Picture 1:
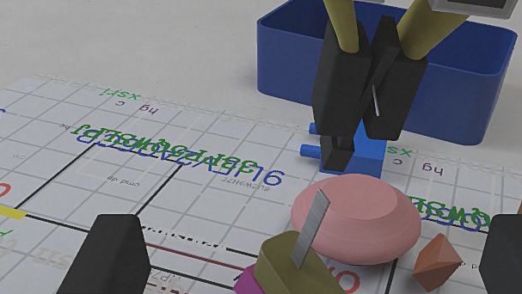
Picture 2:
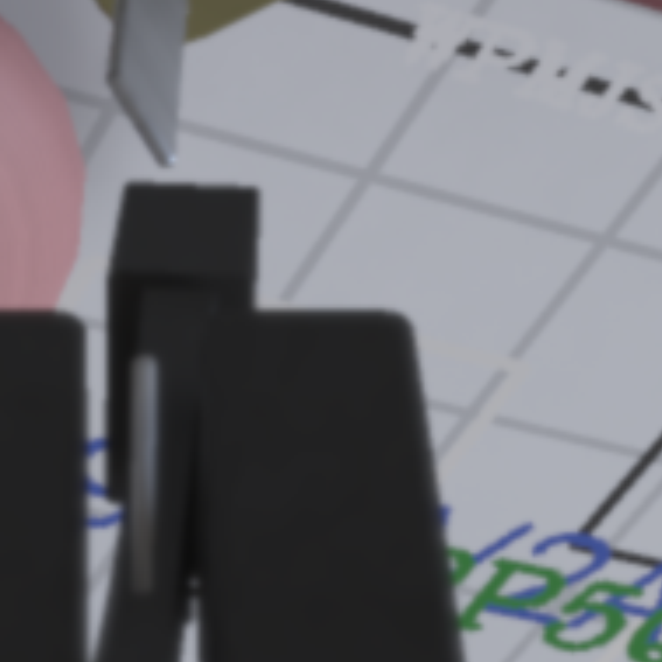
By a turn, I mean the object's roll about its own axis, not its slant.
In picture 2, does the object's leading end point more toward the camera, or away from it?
away
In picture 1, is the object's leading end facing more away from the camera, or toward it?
away
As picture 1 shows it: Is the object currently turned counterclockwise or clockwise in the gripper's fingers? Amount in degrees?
0°
